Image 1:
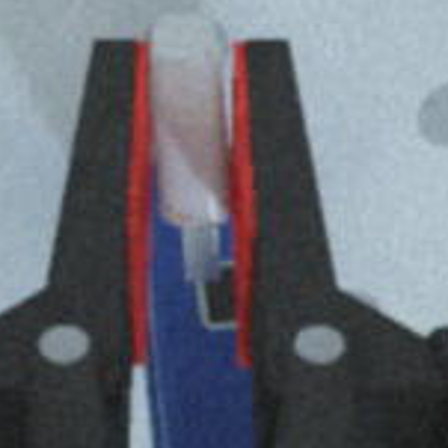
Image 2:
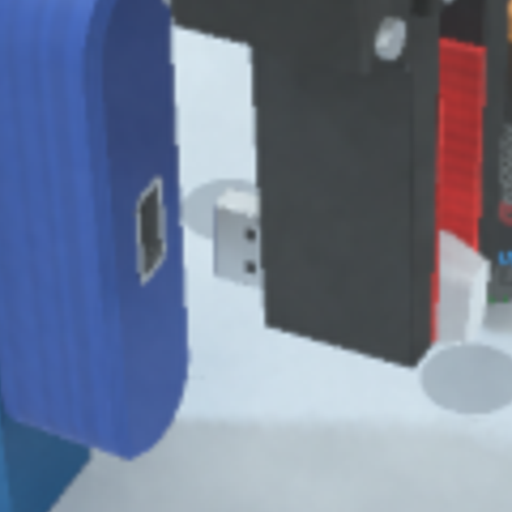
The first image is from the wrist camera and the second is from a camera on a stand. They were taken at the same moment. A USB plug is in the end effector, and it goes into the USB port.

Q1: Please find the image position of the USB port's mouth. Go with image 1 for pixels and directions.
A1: (222, 294)
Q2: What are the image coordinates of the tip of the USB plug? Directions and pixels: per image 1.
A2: (203, 254)
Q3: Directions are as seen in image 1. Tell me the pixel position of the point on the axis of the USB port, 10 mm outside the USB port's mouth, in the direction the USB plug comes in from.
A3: (222, 245)
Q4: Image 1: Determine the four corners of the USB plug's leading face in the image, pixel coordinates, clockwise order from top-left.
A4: (187, 228), (217, 226), (219, 281), (187, 283)
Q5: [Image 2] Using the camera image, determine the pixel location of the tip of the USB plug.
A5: (219, 232)
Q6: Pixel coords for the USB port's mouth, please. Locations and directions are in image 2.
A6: (150, 230)
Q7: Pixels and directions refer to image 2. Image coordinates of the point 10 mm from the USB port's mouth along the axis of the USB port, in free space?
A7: (213, 251)
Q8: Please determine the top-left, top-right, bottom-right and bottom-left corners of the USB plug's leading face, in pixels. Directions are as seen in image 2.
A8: (226, 186), (225, 260), (212, 277), (213, 203)
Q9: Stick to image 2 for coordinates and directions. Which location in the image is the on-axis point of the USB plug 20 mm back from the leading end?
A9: (352, 268)
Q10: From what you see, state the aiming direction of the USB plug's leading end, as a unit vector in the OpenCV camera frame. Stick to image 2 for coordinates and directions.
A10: [-0.92, -0.31, 0.24]
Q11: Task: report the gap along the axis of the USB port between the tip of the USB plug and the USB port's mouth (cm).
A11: 0.94
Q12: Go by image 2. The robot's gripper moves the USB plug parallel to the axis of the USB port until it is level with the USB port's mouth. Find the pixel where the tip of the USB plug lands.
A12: (160, 212)
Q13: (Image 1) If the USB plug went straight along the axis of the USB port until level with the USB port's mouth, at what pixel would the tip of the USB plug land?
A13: (203, 299)
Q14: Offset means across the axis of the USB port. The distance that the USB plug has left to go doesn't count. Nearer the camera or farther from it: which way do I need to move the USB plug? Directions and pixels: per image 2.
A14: Nearer the camera.
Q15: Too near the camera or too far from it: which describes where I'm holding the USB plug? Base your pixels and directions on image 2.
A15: Too far from it.
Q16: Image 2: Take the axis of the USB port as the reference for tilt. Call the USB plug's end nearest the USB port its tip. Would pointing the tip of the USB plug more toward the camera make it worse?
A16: Yes
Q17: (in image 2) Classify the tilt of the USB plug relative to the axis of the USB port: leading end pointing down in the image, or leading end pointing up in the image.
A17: Down
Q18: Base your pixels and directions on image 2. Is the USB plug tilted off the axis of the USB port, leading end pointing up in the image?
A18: No
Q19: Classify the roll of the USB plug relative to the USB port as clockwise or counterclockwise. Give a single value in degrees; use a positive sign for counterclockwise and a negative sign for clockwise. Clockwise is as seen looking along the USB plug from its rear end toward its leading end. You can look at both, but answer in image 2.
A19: -5
